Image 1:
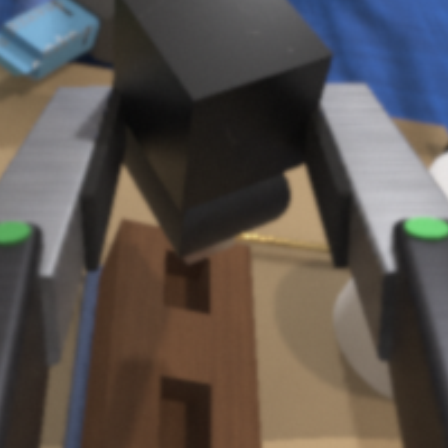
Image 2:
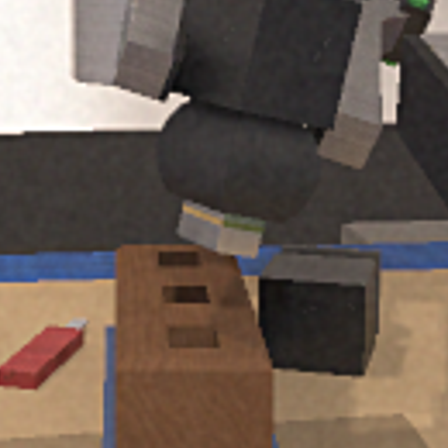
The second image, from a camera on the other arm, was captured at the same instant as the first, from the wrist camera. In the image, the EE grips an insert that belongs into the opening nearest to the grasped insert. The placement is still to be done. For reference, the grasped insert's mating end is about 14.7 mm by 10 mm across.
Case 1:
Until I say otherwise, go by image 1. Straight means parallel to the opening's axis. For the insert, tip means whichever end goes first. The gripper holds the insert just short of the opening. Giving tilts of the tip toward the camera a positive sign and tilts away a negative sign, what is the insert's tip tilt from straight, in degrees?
-10°

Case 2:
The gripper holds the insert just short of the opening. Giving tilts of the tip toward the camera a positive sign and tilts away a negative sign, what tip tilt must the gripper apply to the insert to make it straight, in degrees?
+10°

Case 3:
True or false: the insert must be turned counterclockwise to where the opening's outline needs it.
False

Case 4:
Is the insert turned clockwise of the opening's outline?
No.

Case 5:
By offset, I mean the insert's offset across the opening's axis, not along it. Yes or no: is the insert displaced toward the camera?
Yes

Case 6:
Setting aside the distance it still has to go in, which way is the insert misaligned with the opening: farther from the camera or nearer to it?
Nearer

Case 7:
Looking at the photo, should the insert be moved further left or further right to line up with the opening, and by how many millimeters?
Further right, 3.9 mm

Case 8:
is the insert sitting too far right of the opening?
no

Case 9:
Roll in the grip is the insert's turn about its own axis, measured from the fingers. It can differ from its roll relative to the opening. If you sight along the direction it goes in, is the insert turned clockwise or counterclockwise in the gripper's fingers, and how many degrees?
Counterclockwise, 28 degrees

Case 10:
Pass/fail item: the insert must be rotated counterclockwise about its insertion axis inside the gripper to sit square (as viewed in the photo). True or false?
False

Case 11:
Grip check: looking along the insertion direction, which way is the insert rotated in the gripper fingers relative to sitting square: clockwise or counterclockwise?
Counterclockwise

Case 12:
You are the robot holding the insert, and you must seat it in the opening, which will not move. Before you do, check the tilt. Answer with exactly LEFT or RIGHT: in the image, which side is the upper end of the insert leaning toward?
LEFT

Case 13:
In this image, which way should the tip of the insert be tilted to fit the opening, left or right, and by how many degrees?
Left, 10 degrees
